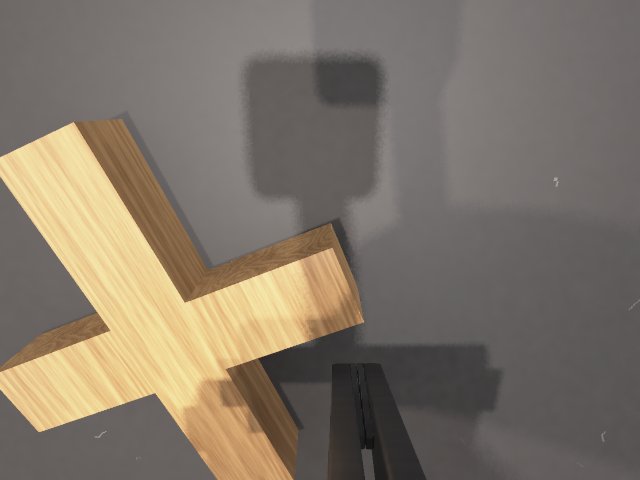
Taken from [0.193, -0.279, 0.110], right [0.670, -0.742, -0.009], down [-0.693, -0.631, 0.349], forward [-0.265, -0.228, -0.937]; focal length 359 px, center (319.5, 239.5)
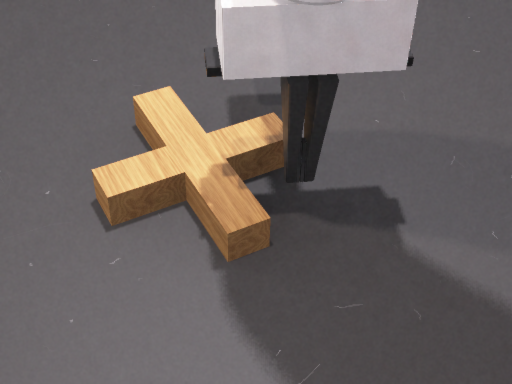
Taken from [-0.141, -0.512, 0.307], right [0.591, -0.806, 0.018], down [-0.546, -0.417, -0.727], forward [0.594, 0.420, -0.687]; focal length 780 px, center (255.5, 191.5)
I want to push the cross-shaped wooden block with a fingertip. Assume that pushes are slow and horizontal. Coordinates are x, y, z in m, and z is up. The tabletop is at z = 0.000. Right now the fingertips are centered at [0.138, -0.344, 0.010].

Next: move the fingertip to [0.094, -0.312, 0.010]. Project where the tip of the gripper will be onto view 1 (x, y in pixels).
[205, 393]

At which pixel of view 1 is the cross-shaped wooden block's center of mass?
[182, 329]

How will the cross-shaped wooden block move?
It slides, and turns clockwise by about 20° (seen from above).

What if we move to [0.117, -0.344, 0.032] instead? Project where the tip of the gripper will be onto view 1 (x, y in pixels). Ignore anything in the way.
[312, 458]

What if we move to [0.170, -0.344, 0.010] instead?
[425, 308]

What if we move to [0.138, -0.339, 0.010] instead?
[346, 360]

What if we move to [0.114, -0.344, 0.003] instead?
[308, 394]

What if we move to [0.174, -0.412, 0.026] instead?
[592, 453]

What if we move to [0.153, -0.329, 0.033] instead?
[363, 362]

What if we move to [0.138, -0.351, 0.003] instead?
[369, 365]
